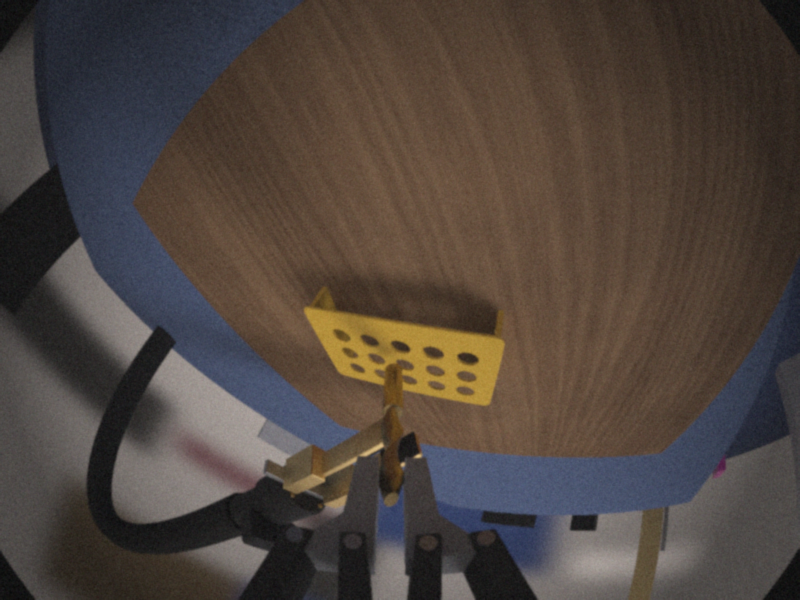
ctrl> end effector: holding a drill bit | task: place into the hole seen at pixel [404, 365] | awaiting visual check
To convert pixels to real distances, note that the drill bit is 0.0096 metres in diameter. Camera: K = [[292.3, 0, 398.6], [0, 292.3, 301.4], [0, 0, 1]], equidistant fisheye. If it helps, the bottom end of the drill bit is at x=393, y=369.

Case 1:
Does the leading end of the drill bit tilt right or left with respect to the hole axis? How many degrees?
Left, 11.2°
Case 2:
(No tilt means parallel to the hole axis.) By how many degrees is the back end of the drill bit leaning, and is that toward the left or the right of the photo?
11.2°, toward the right.
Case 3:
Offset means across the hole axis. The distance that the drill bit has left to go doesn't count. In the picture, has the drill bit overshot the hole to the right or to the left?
It has overshot to the left.
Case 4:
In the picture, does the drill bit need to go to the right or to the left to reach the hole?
It needs to go to the right.
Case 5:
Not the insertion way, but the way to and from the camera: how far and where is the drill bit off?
4.8 mm too close to the camera
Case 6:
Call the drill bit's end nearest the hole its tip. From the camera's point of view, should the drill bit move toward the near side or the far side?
Toward the far side.
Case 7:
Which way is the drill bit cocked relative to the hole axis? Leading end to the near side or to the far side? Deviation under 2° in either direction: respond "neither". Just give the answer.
Far side
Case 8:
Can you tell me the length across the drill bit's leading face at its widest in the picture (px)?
14 px
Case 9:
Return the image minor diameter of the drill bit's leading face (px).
12 px
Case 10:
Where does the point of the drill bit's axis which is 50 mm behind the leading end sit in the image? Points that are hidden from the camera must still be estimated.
x=392, y=435
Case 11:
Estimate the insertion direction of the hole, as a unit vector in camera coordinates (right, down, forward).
[0.31, -0.71, 0.63]
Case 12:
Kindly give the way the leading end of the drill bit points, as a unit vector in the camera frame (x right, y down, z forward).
[0.00, -0.33, 0.94]
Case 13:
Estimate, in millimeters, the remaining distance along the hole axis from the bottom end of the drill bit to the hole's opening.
7.7 mm
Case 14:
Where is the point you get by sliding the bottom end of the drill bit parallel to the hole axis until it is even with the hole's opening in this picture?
x=398, y=358
